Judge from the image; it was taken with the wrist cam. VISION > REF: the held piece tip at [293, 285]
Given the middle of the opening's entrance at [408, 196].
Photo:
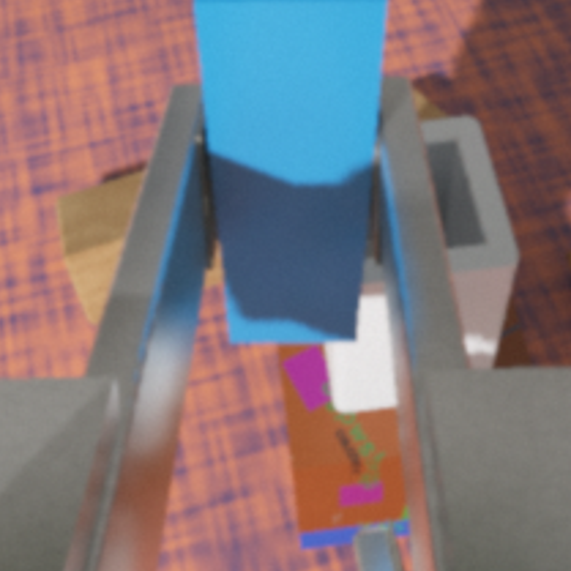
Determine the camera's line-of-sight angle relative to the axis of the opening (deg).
33.6 deg
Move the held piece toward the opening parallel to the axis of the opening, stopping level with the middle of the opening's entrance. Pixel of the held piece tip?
[294, 307]
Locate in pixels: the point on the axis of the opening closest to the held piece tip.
[410, 173]
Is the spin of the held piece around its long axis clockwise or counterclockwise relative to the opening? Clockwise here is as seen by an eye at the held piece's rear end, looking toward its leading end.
Clockwise
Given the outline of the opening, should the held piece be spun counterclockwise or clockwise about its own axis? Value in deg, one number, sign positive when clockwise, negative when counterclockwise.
-6.7
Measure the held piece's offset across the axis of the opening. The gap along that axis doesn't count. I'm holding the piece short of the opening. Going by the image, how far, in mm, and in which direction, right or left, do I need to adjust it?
22.4 mm, right
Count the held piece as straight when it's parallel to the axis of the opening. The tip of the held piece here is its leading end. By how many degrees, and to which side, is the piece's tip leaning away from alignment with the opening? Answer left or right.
2.0 degrees, left
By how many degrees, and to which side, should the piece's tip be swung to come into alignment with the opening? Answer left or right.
2.0 degrees, right
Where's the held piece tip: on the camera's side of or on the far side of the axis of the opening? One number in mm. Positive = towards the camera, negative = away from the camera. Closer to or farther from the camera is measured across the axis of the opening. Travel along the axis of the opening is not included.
+25.6
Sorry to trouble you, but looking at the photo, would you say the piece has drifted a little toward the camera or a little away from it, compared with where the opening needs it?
toward
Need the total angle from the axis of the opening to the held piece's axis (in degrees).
2.2 deg
